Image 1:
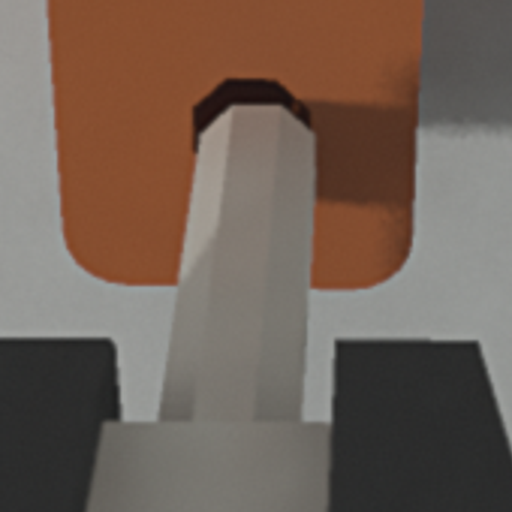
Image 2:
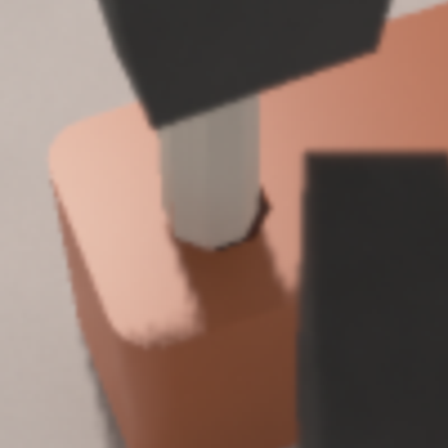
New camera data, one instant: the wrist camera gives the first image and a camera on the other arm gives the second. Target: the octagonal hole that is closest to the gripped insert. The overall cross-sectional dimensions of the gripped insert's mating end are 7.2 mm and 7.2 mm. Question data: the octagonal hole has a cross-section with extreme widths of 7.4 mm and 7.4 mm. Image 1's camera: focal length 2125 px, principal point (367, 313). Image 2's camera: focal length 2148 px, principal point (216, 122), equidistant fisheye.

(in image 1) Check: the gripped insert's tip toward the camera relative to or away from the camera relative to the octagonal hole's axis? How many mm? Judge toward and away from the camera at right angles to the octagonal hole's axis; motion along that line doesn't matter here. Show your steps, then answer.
Image 1: tip at (258, 155), octagonal hole at (251, 131)
Image 2: tip at (210, 208), octagonal hole at (221, 207)
Let g be the gap along the axis, d the offset away from image 1's camera, and s the offset to the right in image 1
s ≈ 0.6 mm
In image 1 it looks 1.5 mm out along the axis: 0.49 g + 0.87 d = 1.5
In image 2 it looks 0.0 mm out along the axis: 0.54 g - 0.17 d - 0.82 s = 0.0
Solving: g = 1.2 mm, d = 1.0 mm
Final answer: away, 1.0 mm
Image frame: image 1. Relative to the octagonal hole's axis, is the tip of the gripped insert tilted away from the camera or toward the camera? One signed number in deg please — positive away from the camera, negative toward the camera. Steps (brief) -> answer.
If it were straight, the gripped insert would be seen about 30° from end-on
It's seen about 29° from end-on
Its back end leans 30 - 29 = 1° toward the camera, so its tip points away from the camera
Final answer: 1
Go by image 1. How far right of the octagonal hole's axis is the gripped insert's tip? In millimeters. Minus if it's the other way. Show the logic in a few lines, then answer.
Tip at (258, 155), octagonal hole at (251, 131)
Gap along the axis ≈ 1.2 mm
Pushed straight in, it lands at (259, 146)
Its miss has a component of 9.2 px right
Scale that way ≈ 15.78 px/mm
Offset = 9.2 / 15.78 = 0.6 mm
Final answer: 0.6
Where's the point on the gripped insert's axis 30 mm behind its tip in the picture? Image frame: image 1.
(230, 436)
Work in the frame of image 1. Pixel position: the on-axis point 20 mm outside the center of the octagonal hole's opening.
(233, 308)
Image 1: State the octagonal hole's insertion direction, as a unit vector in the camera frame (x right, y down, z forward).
[0.01, -0.56, 0.83]
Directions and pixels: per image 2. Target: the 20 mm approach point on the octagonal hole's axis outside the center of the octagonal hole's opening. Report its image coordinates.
(211, 61)
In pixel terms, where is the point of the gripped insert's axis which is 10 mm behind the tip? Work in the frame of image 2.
(208, 137)
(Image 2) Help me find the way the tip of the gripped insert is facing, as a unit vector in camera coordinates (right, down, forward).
[0.01, 0.58, 0.82]
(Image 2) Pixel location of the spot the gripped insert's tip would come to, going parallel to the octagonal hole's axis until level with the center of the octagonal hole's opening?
(211, 216)
